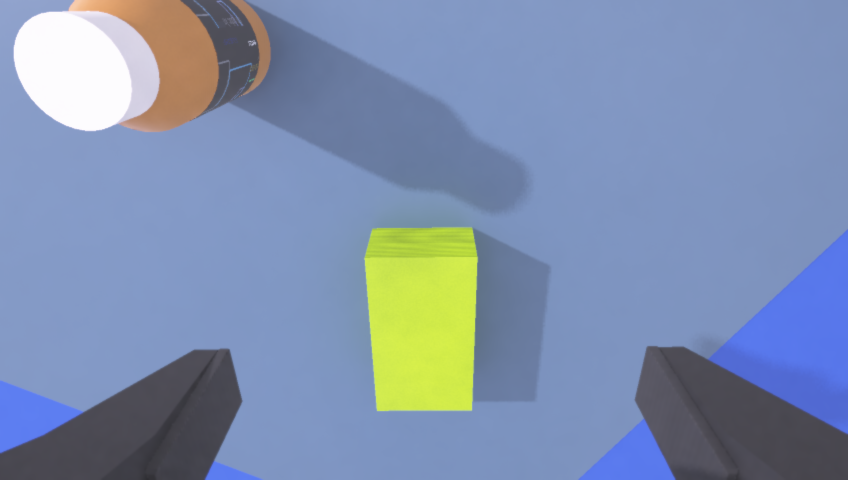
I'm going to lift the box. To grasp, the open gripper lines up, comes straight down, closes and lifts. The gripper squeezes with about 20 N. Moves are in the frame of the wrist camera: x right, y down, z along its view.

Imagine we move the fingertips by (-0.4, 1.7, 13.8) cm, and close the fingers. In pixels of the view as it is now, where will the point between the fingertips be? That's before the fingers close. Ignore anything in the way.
(421, 331)

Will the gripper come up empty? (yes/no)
no

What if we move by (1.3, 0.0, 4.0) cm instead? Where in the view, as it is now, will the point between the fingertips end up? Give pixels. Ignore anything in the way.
(476, 335)

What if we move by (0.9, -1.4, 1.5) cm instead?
(471, 296)

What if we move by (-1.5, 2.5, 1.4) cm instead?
(369, 464)

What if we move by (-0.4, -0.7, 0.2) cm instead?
(414, 337)
